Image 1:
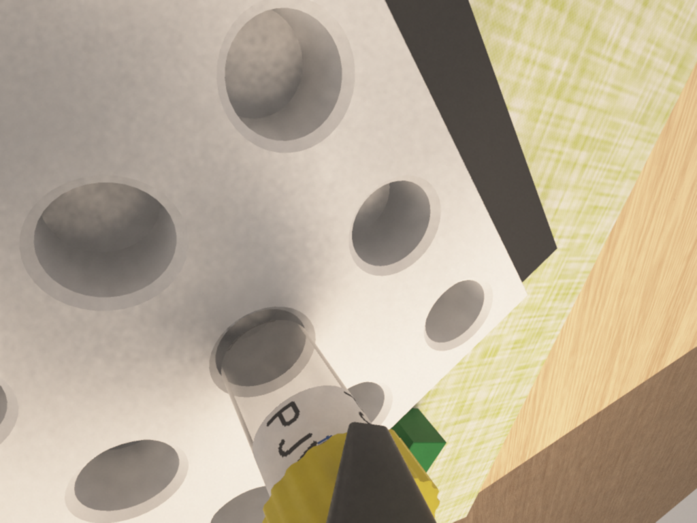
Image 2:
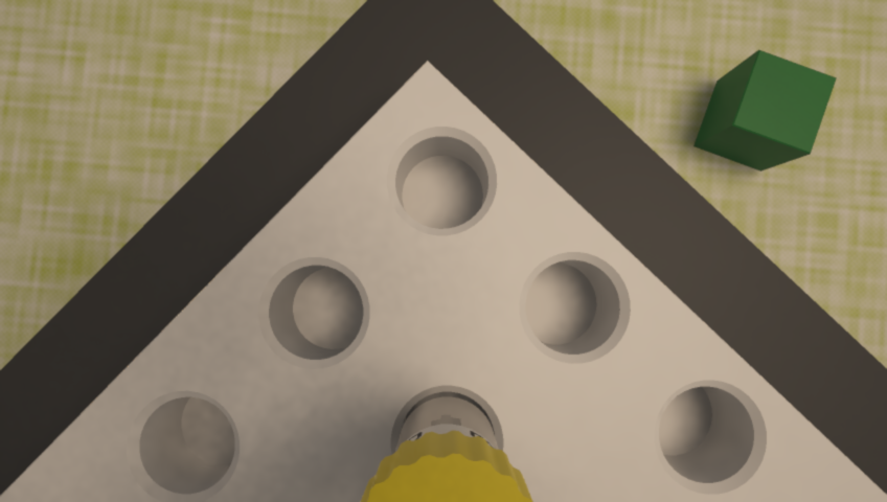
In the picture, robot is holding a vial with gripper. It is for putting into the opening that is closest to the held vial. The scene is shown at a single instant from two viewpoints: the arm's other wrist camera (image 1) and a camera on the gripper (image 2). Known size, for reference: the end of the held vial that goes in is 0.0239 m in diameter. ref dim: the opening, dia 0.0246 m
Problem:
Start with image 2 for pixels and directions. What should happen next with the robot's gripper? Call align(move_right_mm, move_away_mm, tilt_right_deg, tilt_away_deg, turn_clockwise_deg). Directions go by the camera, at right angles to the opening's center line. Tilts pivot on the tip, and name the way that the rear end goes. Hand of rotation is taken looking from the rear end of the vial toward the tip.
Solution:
align(0.0, 0.0, 0, 0, 0)
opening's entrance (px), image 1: (265, 353)
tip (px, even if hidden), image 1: (267, 356)
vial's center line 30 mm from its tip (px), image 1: (315, 446)
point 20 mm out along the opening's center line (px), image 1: (294, 407)
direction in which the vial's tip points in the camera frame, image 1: [-0.47, -0.46, 0.76]
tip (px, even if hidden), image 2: (447, 444)
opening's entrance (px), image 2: (447, 442)
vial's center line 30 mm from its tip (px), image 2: (447, 494)
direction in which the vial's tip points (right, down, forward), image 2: [0.00, 0.04, 1.00]
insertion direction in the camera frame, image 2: [0.00, 0.05, 1.00]
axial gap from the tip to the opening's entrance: 1.4 mm
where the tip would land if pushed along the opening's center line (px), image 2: (447, 442)
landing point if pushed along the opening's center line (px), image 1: (265, 353)
